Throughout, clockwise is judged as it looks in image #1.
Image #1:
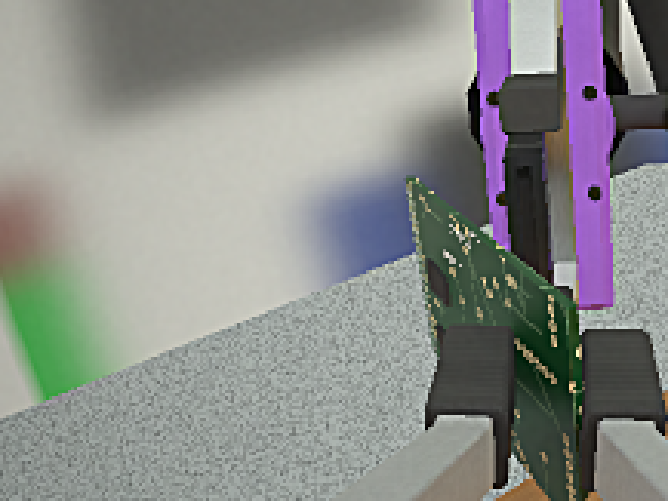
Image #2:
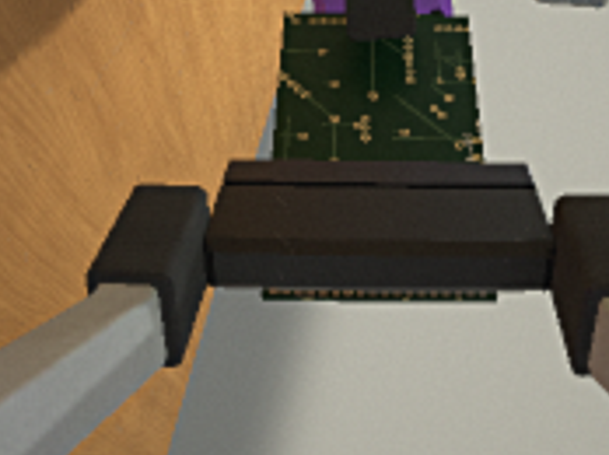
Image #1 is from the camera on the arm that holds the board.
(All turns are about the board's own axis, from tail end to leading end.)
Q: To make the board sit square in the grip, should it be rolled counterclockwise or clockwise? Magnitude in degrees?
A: 6.5 degrees clockwise
